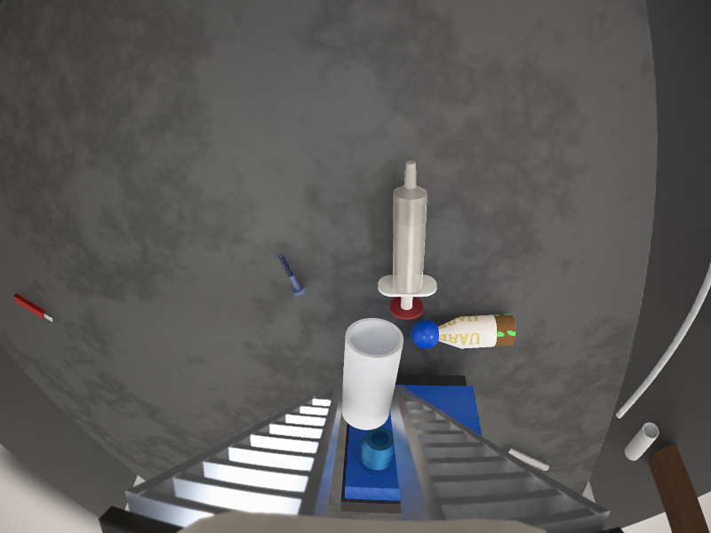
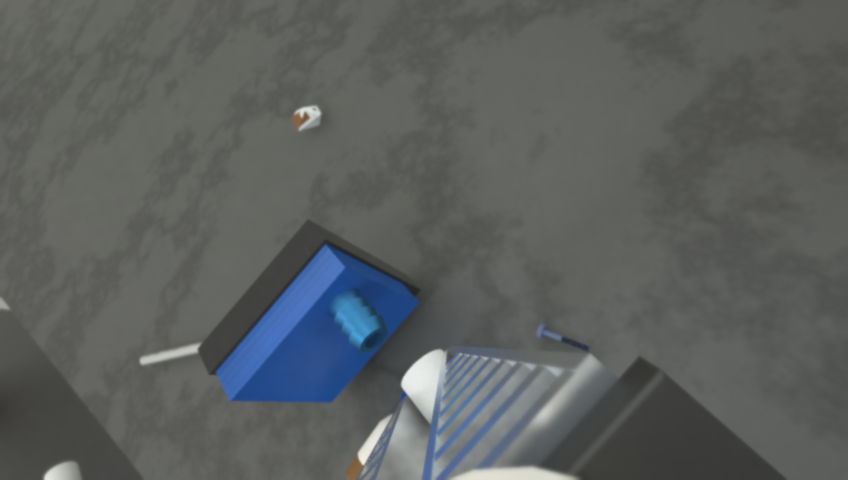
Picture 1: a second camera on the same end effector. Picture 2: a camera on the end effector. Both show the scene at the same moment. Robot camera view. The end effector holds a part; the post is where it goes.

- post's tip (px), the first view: (380, 438)
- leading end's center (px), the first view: (365, 410)
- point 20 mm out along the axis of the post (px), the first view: (383, 415)
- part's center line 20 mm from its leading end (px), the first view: (369, 380)
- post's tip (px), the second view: (374, 340)
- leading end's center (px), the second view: (422, 368)
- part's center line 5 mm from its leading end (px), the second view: (430, 378)
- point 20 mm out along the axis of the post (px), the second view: (402, 376)
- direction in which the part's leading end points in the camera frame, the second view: [-0.61, -0.60, 0.52]
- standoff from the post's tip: 0.0242 m
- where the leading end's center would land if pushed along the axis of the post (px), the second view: (386, 325)
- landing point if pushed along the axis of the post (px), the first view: (362, 438)
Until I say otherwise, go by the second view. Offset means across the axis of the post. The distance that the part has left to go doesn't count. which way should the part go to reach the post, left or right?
left
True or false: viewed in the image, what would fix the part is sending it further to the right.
False
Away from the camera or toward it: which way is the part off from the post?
toward
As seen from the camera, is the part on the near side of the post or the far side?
near
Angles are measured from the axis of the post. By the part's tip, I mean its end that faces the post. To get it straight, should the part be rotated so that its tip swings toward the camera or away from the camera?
Away from the camera
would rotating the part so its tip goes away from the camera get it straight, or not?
yes
